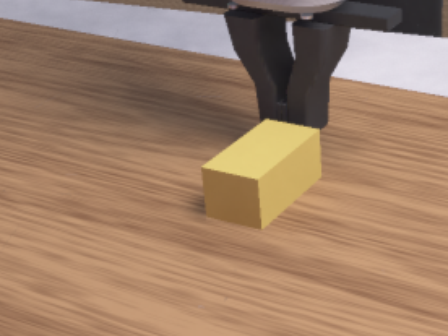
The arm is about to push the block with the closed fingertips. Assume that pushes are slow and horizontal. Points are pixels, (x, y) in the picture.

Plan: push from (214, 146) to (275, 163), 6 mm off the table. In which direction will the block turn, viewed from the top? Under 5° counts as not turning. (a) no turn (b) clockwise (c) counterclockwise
b
